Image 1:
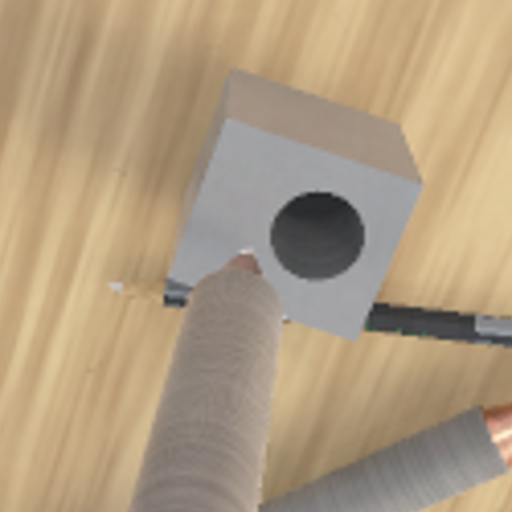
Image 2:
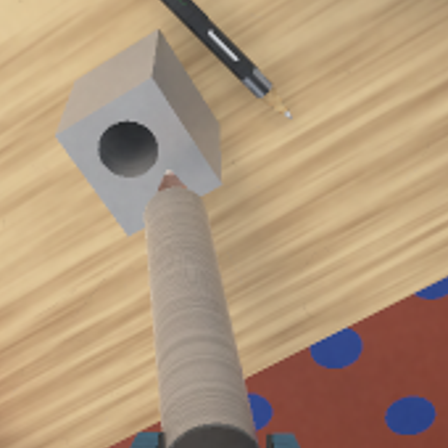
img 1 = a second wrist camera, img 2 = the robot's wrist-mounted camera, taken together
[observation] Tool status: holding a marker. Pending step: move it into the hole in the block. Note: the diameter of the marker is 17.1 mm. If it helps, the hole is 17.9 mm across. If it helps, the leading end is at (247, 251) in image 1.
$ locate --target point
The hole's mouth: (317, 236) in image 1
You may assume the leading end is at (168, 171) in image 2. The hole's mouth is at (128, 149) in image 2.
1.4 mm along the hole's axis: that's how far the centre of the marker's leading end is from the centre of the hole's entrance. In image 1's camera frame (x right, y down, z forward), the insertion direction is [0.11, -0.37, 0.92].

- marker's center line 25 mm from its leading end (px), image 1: (236, 304)
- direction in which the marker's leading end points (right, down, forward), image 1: [0.18, -0.43, 0.88]
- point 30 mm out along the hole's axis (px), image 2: (120, 194)
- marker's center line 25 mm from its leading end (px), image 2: (174, 209)
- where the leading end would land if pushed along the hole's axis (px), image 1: (247, 249)

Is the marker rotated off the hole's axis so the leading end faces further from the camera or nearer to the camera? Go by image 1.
nearer

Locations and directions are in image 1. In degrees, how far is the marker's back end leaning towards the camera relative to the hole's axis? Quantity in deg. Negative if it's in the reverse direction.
-3
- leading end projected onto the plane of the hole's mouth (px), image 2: (169, 169)
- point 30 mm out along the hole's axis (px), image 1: (324, 289)

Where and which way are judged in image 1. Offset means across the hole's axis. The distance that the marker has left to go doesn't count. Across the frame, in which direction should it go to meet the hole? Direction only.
right

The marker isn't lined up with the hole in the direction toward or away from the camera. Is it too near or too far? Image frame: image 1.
Too far

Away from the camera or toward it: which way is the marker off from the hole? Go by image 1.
away

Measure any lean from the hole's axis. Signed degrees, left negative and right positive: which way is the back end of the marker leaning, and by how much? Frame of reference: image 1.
-4°

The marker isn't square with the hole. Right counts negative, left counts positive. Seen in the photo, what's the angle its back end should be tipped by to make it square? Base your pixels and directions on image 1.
-4°

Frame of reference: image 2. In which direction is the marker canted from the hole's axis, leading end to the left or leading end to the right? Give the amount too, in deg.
5° left

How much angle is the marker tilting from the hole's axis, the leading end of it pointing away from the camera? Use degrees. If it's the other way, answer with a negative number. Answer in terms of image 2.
1
